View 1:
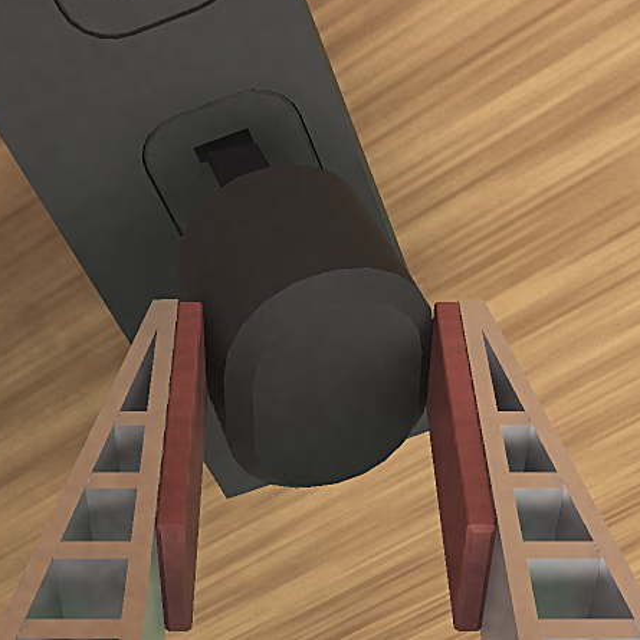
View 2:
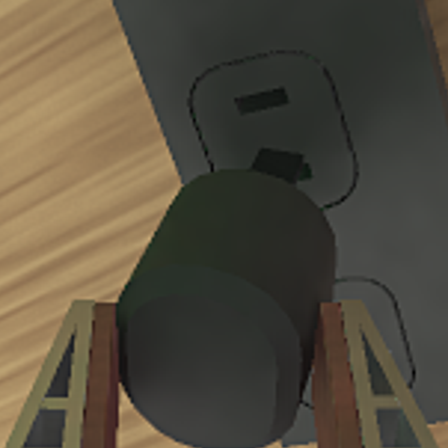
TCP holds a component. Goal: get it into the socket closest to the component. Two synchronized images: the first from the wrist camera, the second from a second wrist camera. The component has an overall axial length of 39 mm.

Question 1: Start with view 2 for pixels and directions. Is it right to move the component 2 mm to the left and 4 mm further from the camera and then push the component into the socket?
Not yet. That move goes the wrong way. Tilt the component's back end 8.7° to the right and 5.3° nearer to the camera, pivoting on its tip. Turn it 19.1° anticlockwise, as seen from its back end. Move the component 2 mm to the left and 4 mm nearer to the camera. Then slide it straight in.

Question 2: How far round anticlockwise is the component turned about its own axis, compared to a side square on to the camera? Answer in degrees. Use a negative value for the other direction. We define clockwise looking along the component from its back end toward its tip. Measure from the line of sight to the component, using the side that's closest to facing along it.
+16.9
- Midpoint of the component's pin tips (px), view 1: x=233, y=194
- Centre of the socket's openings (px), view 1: x=240, y=181
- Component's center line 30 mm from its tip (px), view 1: x=308, y=341
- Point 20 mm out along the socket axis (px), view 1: x=260, y=281
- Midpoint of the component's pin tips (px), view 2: x=281, y=191
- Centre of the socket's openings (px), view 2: x=274, y=139
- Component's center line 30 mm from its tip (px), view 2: x=223, y=326
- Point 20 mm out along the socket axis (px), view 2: x=262, y=209
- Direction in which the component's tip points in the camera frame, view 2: [0.30, -0.59, 0.75]
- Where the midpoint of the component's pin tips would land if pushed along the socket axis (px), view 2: x=285, y=164
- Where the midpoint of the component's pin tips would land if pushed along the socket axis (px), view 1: x=226, y=157

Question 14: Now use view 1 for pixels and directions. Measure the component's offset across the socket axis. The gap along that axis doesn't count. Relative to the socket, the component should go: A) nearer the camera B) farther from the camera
B

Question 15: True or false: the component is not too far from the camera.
True
